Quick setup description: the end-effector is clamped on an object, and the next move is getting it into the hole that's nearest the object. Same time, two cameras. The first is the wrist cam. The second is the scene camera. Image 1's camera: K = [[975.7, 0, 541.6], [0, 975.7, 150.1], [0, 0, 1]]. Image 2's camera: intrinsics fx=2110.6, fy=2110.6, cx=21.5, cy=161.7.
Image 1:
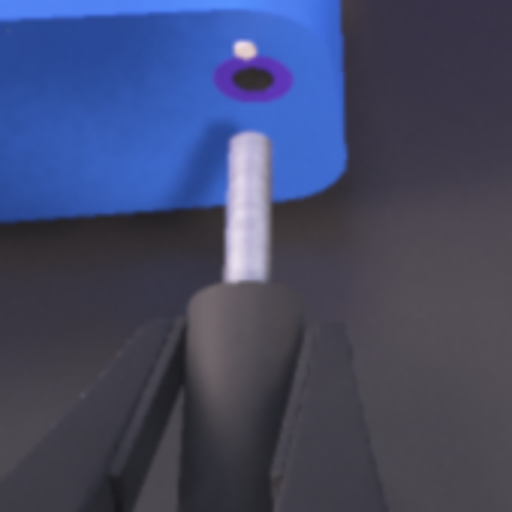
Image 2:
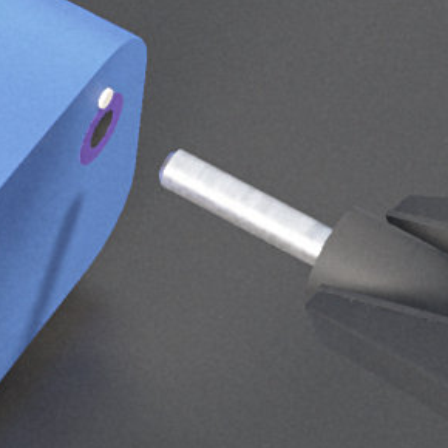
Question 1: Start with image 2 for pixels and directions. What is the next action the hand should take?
It's lined up and straight, so slide it straight in.
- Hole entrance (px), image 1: [253, 79]
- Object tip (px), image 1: [251, 139]
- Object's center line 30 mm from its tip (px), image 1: [243, 439]
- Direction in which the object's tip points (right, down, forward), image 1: [-0.14, -0.82, 0.55]
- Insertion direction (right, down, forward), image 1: [-0.14, -0.83, 0.55]
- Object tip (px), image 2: [166, 164]
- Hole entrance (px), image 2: [101, 128]
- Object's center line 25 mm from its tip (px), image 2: [397, 286]
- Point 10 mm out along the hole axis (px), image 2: [189, 175]
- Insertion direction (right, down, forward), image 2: [-0.83, -0.45, 0.31]
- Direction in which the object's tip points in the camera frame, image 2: [-0.83, -0.45, 0.32]
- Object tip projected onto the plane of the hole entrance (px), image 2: [100, 129]
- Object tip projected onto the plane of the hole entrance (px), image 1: [252, 80]
